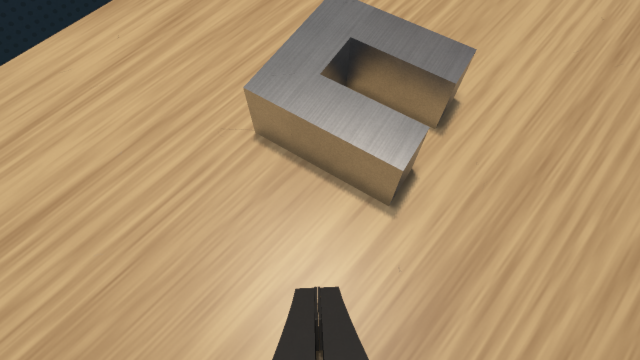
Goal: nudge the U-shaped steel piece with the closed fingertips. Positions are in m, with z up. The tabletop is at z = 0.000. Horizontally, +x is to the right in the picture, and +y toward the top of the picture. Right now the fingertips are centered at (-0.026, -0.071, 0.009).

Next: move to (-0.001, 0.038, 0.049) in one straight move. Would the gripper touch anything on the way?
Yes.

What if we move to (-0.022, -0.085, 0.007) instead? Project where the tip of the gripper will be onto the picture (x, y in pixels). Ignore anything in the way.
(327, 342)

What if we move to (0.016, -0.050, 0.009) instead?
(422, 249)
